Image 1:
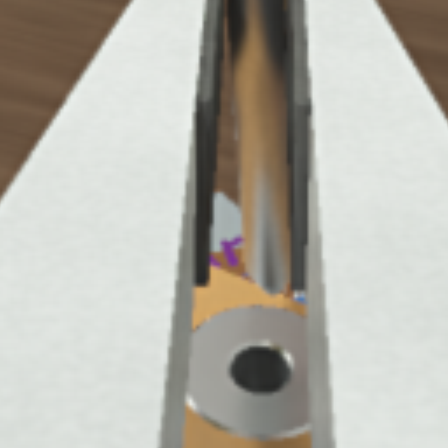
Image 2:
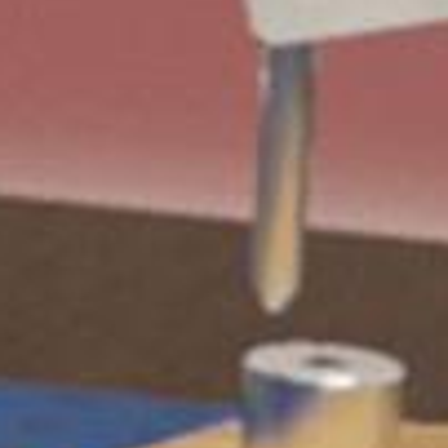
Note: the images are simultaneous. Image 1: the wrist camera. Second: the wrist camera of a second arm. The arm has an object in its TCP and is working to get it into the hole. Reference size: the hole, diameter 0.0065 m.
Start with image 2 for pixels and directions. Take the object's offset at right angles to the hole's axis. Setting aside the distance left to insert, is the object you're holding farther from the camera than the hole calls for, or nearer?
Farther
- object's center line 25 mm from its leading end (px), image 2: x=288, y=84
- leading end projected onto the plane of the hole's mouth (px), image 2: x=270, y=354
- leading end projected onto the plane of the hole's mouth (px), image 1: x=272, y=321
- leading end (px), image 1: x=272, y=287
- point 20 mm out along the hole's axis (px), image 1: x=259, y=229
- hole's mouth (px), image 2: x=325, y=361

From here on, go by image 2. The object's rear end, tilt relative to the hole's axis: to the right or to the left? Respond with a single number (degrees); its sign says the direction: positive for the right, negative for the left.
0

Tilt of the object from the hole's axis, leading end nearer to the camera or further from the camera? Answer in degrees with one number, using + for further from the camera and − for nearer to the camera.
2
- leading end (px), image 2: x=273, y=309
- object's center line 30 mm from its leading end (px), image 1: x=259, y=71
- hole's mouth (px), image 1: x=260, y=367

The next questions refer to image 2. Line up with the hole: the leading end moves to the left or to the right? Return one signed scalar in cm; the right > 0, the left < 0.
0.6

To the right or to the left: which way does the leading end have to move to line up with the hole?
right

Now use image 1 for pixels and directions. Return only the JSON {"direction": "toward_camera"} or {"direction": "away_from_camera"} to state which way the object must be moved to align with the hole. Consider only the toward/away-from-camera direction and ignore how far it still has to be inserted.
{"direction": "toward_camera"}
